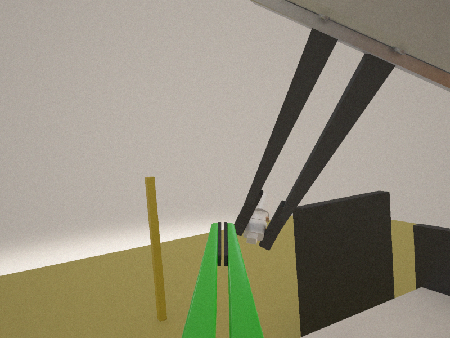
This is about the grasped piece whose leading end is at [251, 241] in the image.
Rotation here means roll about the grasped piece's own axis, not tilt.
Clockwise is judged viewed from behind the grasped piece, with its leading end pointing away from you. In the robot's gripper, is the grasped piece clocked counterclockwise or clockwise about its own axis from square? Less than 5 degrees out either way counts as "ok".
Clockwise
